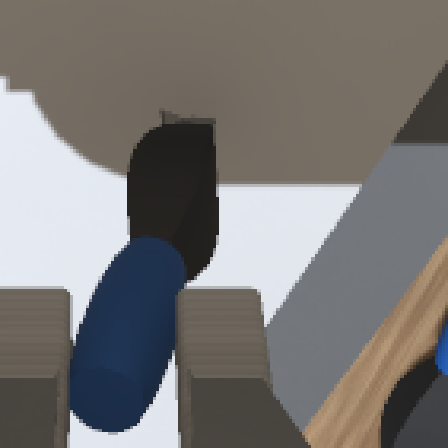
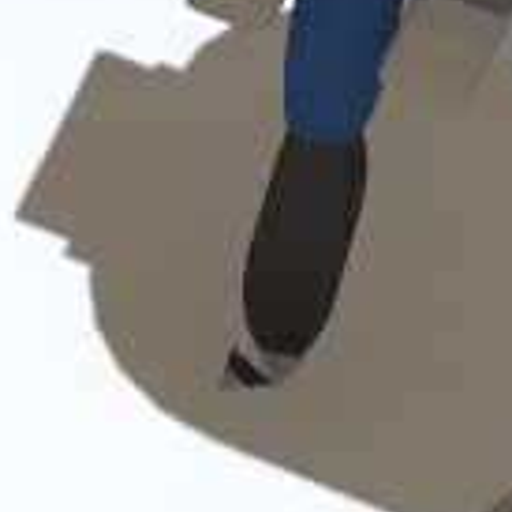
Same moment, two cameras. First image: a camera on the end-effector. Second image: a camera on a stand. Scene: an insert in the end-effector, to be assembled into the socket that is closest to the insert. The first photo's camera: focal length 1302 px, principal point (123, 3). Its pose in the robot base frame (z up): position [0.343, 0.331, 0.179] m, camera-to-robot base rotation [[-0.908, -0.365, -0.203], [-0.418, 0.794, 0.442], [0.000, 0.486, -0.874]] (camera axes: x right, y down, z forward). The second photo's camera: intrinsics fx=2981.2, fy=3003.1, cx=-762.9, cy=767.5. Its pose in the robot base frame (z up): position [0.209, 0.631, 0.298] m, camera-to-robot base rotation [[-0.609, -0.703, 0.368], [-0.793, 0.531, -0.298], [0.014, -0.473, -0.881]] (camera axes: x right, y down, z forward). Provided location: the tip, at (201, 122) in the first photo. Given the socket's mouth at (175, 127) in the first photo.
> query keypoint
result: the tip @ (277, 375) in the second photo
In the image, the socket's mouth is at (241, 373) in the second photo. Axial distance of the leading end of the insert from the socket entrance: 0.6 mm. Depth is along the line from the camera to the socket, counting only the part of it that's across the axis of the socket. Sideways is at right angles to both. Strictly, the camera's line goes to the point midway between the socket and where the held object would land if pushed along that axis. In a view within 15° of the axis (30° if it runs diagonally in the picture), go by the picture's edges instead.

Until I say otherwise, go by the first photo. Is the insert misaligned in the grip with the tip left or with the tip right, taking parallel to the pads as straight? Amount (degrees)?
12° right

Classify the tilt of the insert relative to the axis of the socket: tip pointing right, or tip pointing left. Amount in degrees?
12° right

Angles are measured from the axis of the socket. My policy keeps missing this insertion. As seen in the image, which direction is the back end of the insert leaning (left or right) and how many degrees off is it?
Left, 12 degrees

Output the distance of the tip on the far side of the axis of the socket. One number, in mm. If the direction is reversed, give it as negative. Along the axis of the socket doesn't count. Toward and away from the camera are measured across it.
-1

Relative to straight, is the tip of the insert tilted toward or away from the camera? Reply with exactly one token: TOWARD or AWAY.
AWAY

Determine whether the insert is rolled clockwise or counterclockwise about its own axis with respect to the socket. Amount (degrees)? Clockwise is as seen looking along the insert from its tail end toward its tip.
30° counterclockwise

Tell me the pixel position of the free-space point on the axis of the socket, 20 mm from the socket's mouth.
(181, 218)

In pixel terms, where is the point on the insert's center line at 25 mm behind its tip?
(168, 218)

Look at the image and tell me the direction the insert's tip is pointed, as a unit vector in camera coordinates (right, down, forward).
[0.22, -0.38, 0.90]

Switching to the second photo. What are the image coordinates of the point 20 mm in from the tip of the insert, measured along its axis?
(304, 235)

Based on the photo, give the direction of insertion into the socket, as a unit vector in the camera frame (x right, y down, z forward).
[-0.01, 0.47, 0.88]

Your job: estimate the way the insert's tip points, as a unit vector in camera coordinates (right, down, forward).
[0.13, 0.63, 0.77]

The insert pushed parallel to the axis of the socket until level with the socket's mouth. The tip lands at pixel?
(276, 378)

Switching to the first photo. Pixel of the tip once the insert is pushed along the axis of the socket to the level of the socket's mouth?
(201, 120)

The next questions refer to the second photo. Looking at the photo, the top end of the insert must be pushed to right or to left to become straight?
right

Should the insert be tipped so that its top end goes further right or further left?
right

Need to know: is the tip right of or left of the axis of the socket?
right

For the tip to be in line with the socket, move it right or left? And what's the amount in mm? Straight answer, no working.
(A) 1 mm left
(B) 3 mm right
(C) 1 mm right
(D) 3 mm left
D
